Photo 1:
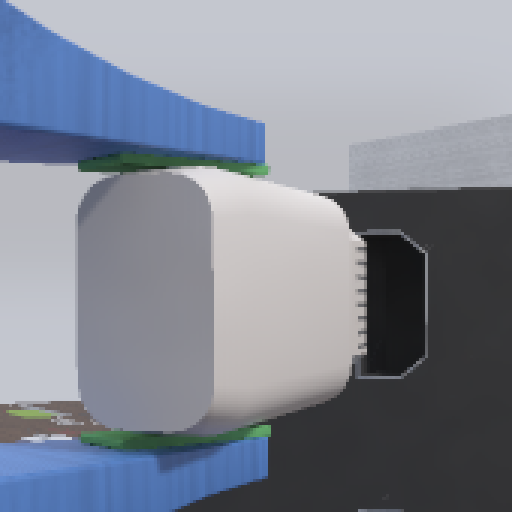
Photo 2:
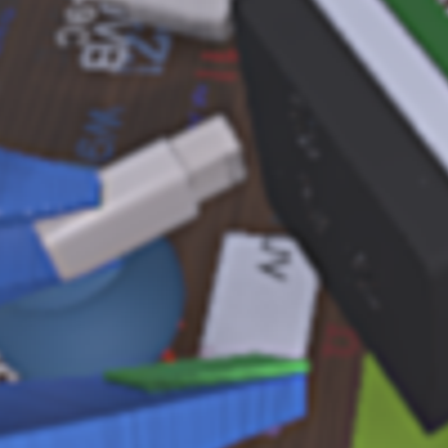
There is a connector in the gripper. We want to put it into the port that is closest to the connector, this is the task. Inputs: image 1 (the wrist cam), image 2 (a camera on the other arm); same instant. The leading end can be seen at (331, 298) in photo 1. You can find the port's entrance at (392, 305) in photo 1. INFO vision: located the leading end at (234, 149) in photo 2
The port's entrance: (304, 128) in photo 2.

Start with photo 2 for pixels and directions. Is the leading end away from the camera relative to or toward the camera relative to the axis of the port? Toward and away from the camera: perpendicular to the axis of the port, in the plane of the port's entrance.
Away

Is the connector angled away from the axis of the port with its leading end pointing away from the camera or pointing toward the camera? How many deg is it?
0°

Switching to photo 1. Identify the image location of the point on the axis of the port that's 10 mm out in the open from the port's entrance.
(372, 305)

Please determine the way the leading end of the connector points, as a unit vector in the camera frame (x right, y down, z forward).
[0.26, 0.02, 0.97]

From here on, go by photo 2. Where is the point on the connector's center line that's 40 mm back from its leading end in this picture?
(83, 228)

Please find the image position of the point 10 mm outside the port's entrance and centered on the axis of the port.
(267, 147)

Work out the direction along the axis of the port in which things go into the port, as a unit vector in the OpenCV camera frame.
[0.85, -0.45, 0.29]

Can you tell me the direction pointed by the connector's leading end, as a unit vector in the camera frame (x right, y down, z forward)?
[0.85, -0.45, 0.29]

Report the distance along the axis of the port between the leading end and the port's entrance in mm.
17.1 mm

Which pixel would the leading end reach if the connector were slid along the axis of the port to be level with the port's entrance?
(297, 117)

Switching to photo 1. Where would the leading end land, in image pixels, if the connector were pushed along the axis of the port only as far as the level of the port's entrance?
(369, 297)
